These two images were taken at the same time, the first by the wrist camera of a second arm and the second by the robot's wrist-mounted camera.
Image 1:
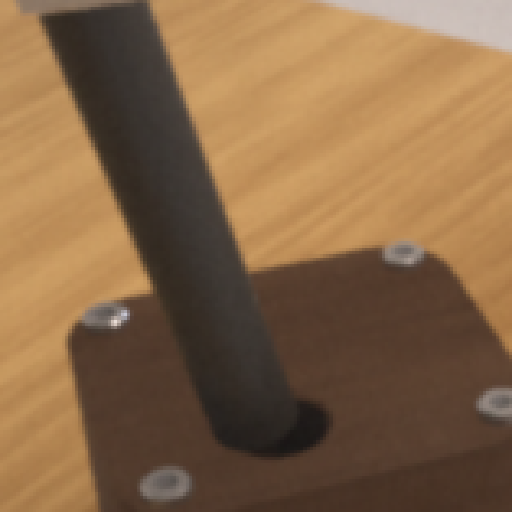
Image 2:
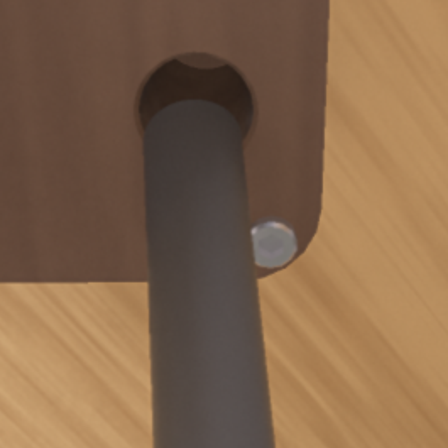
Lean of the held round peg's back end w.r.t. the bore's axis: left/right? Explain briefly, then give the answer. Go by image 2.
Leading end at [192, 141]
30 mm back along its center line: [207, 348]
If it were straight, that would be at [175, 295]
The difference has a component of 37.3 px right
At about 11.26 px/mm, that's 37.3 / 11.26 = 3.3 mm
Its back end leans asin(3.3 / 30) = 6° that way, so its leading end points left
So: right
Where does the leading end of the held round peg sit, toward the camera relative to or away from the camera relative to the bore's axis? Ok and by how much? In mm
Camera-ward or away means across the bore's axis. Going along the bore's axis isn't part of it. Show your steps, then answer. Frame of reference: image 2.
Image 2: leading end at [192, 141], bore at [195, 113]
Image 1: leading end at [255, 419], bore at [278, 424]
Let g be the gap along the axis, d the offset away from image 2's camera, and s the offset to the right in image 2
s ≈ 0.0 mm
In image 2 it looks 2.9 mm out along the axis: 0.42 g + 0.91 d = 2.9
In image 1 it looks 1.0 mm out along the axis: 0.8 g - 0.04 d - 0.59 s = 1.0
Solving: g = 1.4 mm, d = 2.6 mm
So: 2.6 mm away
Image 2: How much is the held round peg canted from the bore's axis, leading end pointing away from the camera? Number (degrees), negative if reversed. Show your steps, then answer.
If it were straight, the held round peg would be seen about 26° from end-on
It's seen about 37° from end-on
Its back end leans 37 - 26 = 11° away from the camera, so its leading end points toward the camera
So: -11
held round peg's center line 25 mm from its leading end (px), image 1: [193, 261]
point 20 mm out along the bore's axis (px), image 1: [262, 283]
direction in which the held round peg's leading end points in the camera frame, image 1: [0.14, 0.71, 0.69]
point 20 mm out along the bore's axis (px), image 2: [185, 206]
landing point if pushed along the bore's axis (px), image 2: [192, 136]
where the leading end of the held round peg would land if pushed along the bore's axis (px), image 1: [256, 427]
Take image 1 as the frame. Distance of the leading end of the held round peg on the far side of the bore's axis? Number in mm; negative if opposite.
-0.1
